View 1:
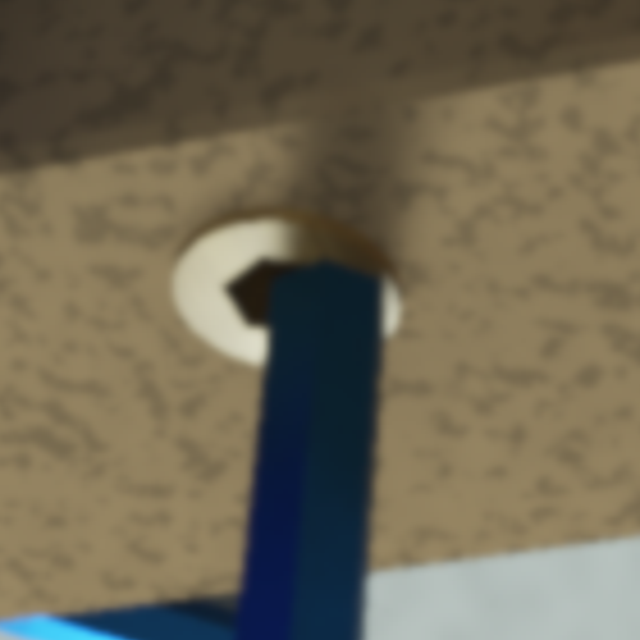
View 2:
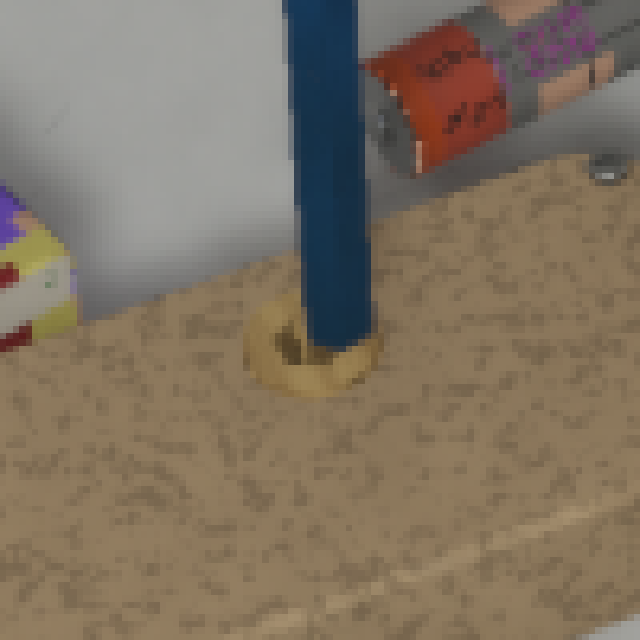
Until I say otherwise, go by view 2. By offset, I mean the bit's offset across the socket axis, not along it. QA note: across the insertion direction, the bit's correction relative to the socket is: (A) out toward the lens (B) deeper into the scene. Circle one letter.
A
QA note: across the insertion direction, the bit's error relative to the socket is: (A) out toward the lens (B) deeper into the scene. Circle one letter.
B
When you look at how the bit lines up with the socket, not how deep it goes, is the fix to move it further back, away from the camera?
No
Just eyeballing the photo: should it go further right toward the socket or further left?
It should go further left.
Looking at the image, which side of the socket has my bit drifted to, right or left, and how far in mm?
Right, 3 mm
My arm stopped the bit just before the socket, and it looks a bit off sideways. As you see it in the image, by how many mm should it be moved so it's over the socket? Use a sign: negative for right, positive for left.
+3 mm
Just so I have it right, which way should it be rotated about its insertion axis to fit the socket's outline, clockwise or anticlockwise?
Anticlockwise
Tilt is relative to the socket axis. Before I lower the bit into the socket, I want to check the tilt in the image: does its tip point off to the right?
No
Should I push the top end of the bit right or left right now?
Left
